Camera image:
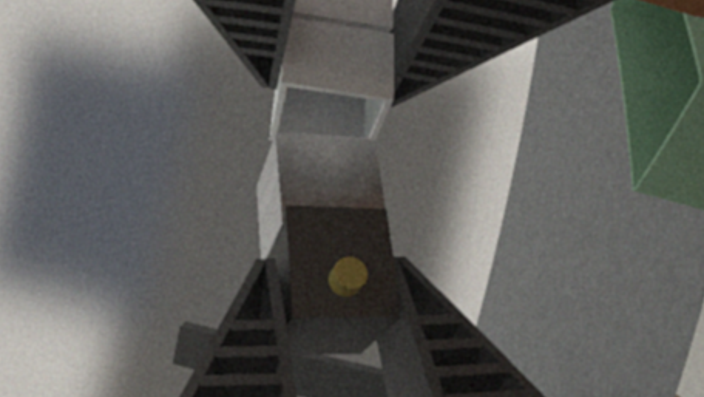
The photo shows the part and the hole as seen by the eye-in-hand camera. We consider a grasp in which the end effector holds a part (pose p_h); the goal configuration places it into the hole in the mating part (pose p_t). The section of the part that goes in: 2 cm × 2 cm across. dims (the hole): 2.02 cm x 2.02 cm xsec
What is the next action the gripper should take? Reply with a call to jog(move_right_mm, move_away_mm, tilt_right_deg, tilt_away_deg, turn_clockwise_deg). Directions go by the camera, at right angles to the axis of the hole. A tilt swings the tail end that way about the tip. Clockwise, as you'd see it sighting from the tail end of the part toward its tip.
jog(2.5, 3.9, -9, 1, -5)
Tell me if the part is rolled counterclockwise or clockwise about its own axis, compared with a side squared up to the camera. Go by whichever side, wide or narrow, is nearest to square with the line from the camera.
clockwise
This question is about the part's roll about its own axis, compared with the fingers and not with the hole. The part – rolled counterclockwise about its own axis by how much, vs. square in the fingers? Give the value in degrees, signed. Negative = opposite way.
-5
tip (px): (313, 160)
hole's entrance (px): (328, 120)
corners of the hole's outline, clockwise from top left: (287, 87), (384, 102), (363, 150), (276, 138)
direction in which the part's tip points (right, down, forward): [-0.02, -0.90, 0.44]
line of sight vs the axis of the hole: 57°
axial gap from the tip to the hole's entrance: 12 mm
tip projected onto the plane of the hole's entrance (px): (317, 109)
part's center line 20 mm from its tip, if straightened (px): (305, 250)
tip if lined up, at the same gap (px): (324, 170)
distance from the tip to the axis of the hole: 5 mm
